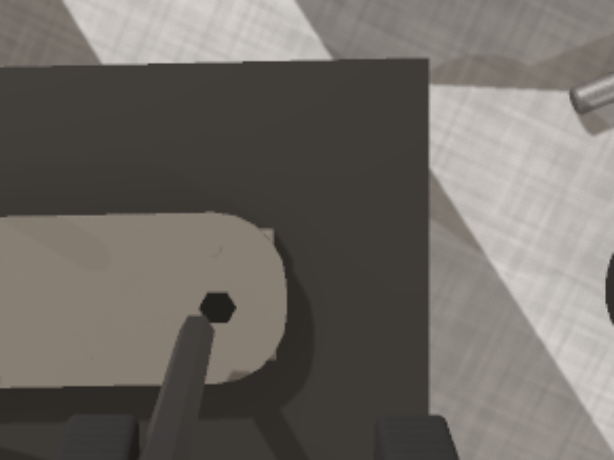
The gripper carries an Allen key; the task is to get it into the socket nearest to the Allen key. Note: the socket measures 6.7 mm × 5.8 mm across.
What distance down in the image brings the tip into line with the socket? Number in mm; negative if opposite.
-2.0
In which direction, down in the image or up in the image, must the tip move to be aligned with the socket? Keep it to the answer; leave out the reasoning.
Up
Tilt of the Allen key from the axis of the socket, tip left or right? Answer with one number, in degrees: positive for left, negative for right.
-1
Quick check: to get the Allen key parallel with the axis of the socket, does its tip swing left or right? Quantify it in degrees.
Left, 1°
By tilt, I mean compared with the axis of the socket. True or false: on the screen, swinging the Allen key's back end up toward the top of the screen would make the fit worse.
False
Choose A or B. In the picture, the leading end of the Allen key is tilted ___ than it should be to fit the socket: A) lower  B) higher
B
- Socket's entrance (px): [217, 308]
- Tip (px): [197, 330]
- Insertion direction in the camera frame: [0.00, -0.15, 0.99]
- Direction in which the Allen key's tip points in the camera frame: [0.01, -0.21, 0.98]
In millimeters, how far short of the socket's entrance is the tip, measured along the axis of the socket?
Hard to tell from nearly end-on: about 0 to 15 mm. A look from the side would help.
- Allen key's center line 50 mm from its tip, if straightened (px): [175, 407]
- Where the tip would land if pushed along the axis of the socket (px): [200, 320]
